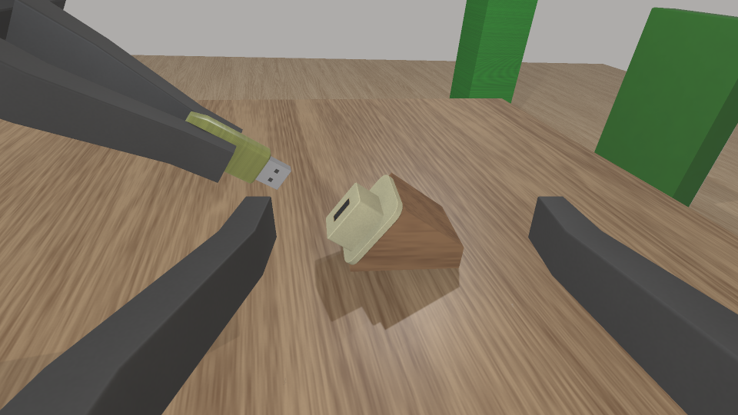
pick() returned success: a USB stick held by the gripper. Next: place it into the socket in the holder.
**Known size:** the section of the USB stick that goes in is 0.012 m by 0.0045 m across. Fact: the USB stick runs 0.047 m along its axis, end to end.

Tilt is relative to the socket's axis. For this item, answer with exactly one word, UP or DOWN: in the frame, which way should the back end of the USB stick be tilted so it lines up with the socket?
UP
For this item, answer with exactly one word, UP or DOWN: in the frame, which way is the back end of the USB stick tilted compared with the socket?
DOWN
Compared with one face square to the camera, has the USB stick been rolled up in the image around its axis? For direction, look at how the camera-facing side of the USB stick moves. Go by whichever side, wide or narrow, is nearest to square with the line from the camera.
No
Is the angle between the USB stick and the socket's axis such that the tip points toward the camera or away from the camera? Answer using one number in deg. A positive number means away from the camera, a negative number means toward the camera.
8
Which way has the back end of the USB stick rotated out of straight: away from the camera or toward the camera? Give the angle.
Toward the camera, 8°
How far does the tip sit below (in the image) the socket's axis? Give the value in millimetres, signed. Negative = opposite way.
0.7
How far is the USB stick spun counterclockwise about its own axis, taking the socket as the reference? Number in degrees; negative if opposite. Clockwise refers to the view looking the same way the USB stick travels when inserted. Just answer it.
0
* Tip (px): (284, 178)
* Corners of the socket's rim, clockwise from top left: (348, 198), (349, 203), (334, 221), (333, 216)
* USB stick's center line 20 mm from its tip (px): (244, 158)
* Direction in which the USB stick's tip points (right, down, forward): [0.75, 0.39, 0.54]
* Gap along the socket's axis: 32.2 mm
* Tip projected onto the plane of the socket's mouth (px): (340, 210)
